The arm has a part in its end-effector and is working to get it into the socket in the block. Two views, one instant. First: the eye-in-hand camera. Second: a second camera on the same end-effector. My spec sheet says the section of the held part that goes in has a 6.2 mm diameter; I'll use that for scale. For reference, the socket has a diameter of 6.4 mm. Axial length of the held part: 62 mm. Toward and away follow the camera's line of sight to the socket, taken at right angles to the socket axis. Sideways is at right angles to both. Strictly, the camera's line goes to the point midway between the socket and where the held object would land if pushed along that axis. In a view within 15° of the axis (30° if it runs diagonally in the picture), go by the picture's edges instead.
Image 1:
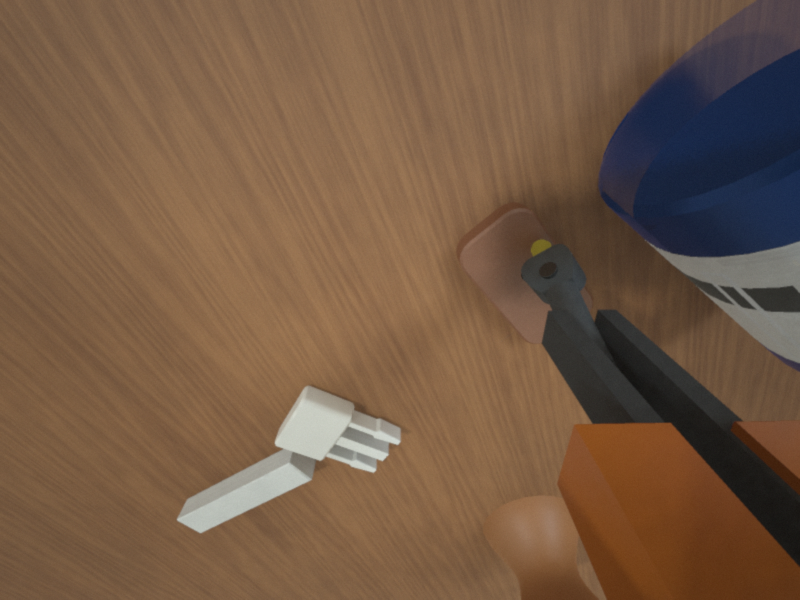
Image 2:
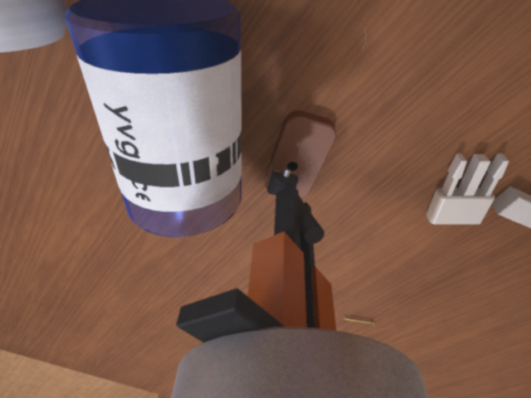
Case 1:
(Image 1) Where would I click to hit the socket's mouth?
[530, 273]

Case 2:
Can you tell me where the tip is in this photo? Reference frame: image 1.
[539, 245]

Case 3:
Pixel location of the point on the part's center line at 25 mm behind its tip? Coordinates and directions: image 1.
[567, 304]

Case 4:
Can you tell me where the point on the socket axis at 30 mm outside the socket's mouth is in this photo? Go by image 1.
[570, 321]

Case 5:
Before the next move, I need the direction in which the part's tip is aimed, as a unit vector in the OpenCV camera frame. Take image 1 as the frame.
[-0.04, -0.74, 0.67]

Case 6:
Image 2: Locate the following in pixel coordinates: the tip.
[276, 174]

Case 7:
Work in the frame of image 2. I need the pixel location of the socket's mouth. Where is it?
[292, 166]

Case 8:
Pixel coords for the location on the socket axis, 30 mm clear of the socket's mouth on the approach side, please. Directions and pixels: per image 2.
[293, 200]

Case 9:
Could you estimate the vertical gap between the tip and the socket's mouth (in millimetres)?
0.9 mm

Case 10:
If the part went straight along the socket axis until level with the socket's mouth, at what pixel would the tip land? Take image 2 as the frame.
[276, 173]

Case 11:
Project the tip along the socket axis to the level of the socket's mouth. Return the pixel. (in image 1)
[538, 244]

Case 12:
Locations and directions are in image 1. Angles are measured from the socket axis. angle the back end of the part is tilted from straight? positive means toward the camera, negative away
-13.8°

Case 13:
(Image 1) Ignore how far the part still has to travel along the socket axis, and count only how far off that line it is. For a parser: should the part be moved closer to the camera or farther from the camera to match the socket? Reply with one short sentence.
It should be moved farther from the camera.

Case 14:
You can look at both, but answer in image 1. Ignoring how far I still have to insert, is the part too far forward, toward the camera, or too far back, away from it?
It's too far forward.
